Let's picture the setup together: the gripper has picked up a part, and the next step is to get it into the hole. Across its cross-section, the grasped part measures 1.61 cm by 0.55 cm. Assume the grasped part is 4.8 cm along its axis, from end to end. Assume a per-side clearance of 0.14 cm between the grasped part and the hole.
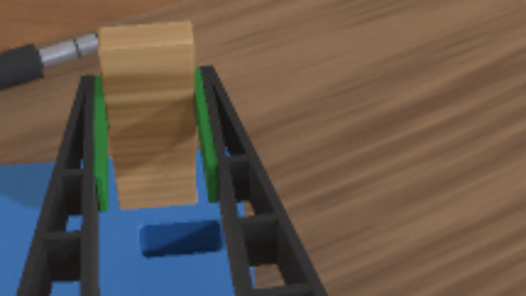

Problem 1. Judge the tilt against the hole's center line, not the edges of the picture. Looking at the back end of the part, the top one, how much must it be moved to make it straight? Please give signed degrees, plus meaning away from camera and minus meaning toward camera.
-7°

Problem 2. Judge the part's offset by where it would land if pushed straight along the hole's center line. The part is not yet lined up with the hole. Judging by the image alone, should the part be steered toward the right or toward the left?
Toward the right

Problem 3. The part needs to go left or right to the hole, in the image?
Right
